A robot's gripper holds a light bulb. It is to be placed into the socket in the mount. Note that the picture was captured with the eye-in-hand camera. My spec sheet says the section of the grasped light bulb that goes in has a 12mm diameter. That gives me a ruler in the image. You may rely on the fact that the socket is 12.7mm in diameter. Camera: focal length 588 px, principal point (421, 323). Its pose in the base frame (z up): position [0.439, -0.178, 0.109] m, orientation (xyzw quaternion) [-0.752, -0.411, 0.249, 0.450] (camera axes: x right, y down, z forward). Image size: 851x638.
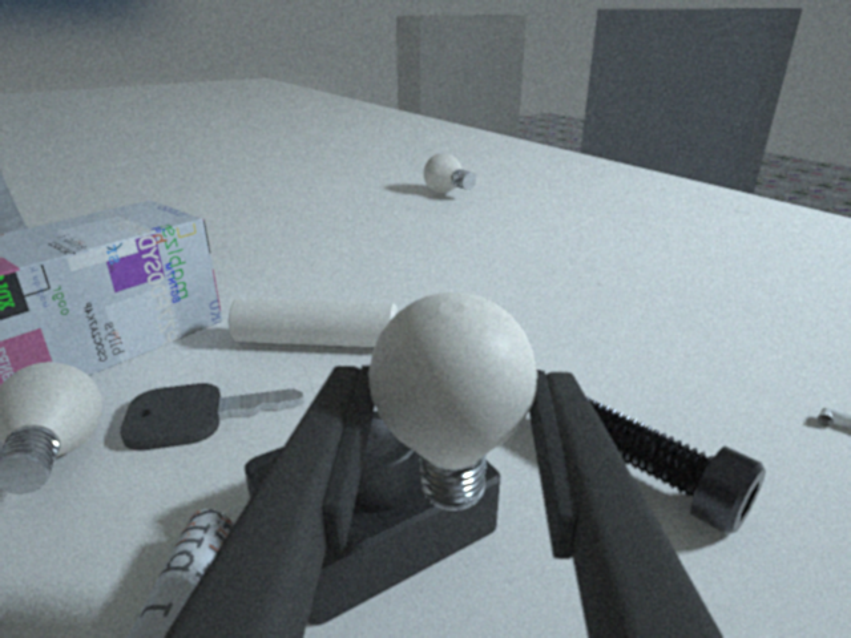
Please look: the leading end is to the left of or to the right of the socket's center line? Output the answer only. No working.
Right

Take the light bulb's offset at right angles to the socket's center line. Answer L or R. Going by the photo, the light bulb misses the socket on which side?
R
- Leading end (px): (453, 484)
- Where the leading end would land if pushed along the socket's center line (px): (452, 497)
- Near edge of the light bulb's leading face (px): (455, 511)
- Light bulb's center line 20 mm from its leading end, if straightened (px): (455, 394)

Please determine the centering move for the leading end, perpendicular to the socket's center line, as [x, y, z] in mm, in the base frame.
[-23.8, -4.4, 0.0]

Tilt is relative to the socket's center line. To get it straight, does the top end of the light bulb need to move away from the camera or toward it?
Away

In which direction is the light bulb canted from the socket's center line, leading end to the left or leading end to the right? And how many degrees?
Right, 2.2°

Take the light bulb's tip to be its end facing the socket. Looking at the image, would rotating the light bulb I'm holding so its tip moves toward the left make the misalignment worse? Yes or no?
No

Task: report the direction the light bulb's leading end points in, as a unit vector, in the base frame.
[-0.12, 0.11, -0.99]

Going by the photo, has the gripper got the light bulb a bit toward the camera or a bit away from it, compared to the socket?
A bit toward the camera, 18.2 mm.

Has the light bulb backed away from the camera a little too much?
No
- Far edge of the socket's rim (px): (372, 419)

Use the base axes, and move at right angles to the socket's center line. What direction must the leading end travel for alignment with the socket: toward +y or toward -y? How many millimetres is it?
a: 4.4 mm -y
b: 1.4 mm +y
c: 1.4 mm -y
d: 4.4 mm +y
a

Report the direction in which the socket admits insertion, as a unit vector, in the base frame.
[0.00, 0.00, -1.00]
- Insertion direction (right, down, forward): [0.00, 0.88, 0.47]
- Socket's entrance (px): (371, 437)
